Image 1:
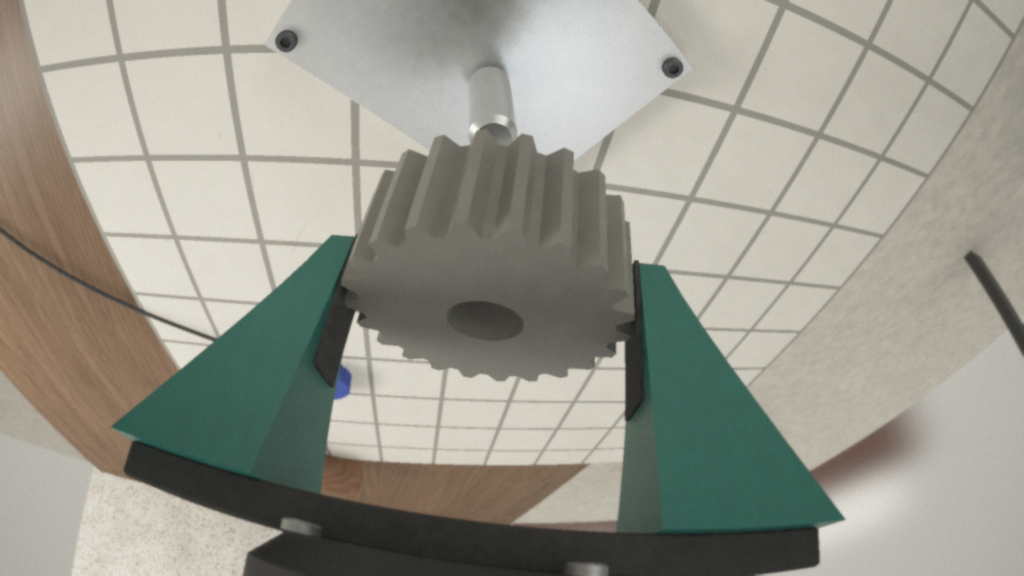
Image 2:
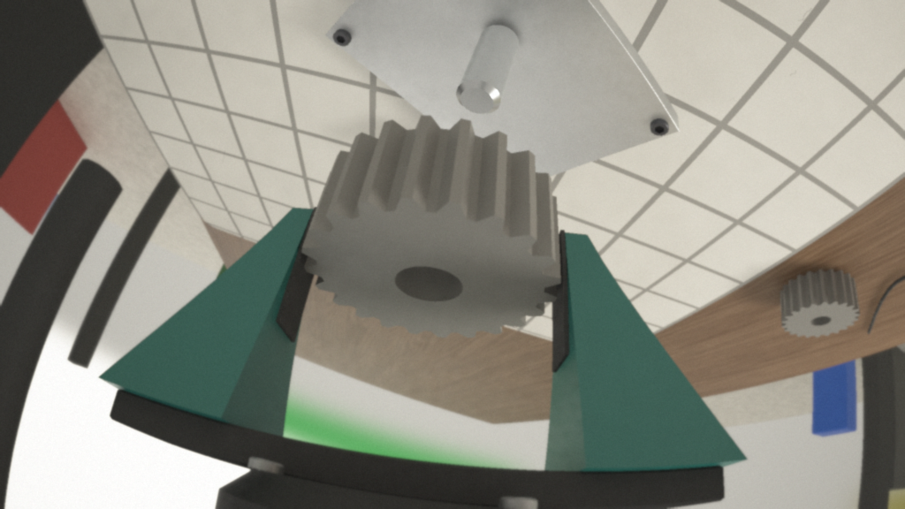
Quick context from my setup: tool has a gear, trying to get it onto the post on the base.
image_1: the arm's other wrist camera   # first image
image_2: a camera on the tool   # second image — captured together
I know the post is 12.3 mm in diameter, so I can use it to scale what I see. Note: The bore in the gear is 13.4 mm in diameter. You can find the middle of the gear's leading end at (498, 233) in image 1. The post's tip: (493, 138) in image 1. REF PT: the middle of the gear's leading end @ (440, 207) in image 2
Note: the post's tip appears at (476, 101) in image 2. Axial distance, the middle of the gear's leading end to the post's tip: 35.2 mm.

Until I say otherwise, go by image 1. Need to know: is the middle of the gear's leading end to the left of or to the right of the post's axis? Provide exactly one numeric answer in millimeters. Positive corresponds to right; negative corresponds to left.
-0.4
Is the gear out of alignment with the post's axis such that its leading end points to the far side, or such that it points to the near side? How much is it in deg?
6° to the near side
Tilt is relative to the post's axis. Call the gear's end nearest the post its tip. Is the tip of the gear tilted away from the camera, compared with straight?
No
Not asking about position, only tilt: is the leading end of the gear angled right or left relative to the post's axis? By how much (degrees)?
10° right
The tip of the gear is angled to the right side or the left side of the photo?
It is angled to the right side.
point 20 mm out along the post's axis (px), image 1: (497, 187)
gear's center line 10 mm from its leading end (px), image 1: (492, 275)
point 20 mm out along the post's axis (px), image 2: (457, 154)
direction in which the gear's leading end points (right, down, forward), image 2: [0.10, -0.82, 0.56]
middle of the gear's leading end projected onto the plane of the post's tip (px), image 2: (478, 103)
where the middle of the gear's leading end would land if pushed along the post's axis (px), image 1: (491, 136)
